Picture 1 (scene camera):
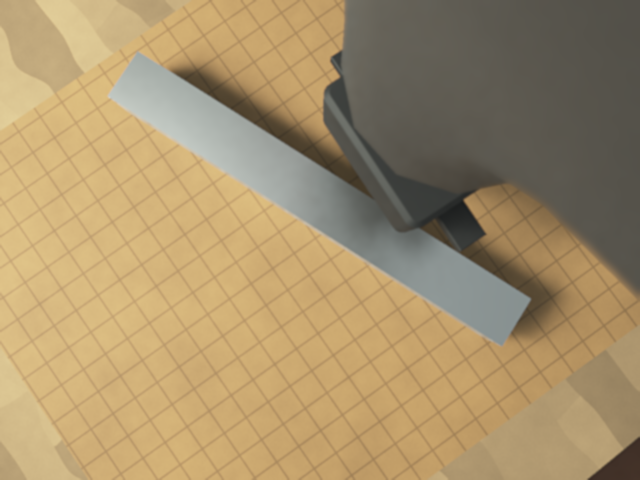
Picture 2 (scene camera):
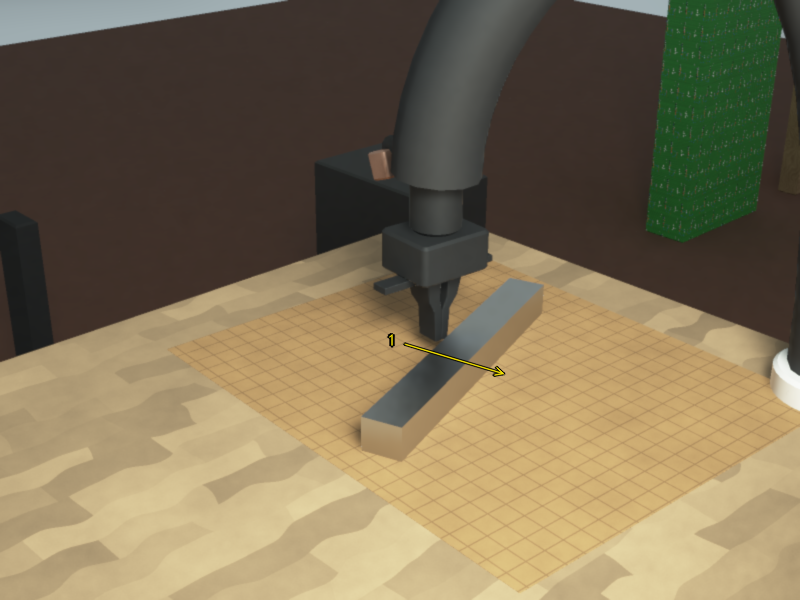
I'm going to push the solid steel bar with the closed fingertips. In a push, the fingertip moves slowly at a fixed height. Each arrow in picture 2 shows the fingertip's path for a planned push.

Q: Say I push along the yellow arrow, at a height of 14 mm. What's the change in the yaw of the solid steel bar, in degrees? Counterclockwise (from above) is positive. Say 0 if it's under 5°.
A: 15
